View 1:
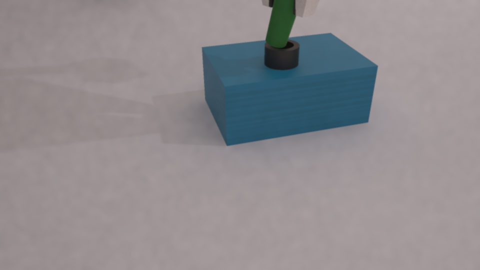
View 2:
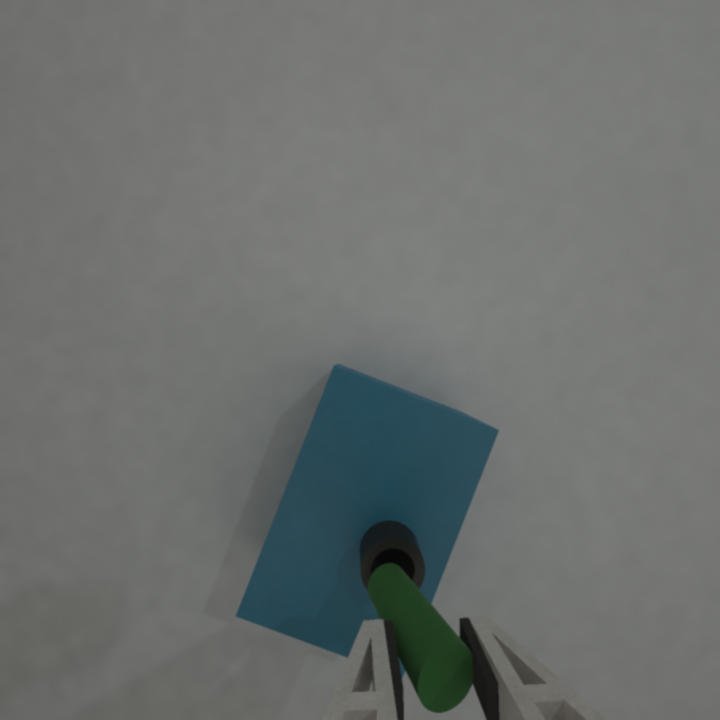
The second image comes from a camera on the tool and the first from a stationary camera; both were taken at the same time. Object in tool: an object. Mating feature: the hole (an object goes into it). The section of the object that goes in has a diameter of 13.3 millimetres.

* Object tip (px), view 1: [275, 41]
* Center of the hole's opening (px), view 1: [282, 44]
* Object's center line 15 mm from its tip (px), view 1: [282, 18]
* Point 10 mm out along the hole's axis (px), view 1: [282, 27]
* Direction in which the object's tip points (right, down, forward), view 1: [-0.18, 0.68, 0.71]
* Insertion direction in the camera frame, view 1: [0.01, 0.85, 0.53]
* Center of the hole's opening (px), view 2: [393, 570]
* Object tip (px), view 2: [386, 583]
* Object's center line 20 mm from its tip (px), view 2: [419, 633]
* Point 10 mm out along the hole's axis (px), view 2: [397, 592]
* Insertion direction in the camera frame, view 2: [-0.02, -0.01, 1.00]
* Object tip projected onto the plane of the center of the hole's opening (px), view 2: [385, 579]
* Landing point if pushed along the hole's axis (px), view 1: [275, 44]
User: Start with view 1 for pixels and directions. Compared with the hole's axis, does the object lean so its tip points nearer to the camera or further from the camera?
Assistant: Further
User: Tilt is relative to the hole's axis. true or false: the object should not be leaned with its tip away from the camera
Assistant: true
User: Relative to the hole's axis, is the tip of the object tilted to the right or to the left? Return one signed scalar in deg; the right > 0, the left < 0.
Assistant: -12
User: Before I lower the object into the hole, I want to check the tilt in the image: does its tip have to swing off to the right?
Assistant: Yes
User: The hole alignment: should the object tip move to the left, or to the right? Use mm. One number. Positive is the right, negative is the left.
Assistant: +4
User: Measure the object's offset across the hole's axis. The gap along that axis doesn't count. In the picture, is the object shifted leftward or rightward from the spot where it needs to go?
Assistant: It's shifted leftward.
